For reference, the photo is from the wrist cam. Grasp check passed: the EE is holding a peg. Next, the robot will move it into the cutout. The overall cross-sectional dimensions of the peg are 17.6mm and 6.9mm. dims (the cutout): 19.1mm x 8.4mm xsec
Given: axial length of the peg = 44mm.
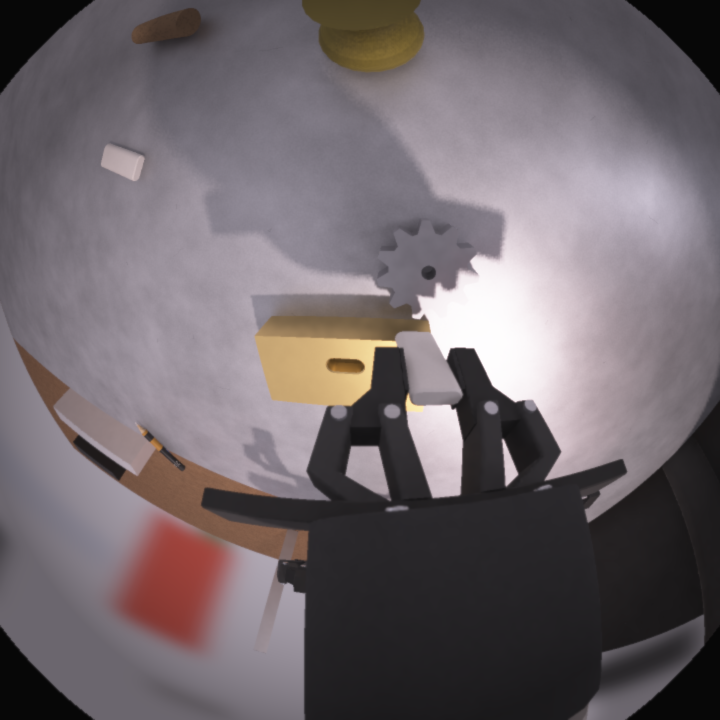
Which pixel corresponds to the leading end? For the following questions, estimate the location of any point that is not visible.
[414, 337]

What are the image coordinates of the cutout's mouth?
[345, 366]

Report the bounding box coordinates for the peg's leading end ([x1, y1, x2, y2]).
[396, 332, 431, 343]

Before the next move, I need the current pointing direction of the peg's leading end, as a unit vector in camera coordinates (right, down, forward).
[0.00, -0.50, 0.86]

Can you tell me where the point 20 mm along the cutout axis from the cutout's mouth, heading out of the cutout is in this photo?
[337, 392]

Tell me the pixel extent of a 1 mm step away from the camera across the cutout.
1.6

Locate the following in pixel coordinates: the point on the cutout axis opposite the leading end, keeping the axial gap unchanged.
[344, 369]

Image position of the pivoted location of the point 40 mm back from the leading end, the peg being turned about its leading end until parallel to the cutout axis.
[417, 398]

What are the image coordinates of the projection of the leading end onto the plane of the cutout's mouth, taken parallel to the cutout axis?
[414, 335]

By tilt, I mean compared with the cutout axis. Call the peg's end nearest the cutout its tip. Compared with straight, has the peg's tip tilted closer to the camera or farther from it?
Farther from the camera.

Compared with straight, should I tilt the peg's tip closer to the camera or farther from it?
Closer to the camera.

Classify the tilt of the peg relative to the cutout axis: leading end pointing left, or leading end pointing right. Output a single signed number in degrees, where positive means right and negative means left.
-7

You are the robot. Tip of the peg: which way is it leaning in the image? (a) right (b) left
b

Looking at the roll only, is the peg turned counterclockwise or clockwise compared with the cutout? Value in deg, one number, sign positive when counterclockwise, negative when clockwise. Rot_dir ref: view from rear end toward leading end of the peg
-1

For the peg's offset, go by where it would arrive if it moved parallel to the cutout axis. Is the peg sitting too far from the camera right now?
No

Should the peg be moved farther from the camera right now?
Yes

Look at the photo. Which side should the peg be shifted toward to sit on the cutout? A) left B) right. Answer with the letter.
A

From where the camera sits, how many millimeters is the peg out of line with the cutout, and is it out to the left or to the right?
31 mm, to the right

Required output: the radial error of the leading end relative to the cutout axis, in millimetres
38 mm
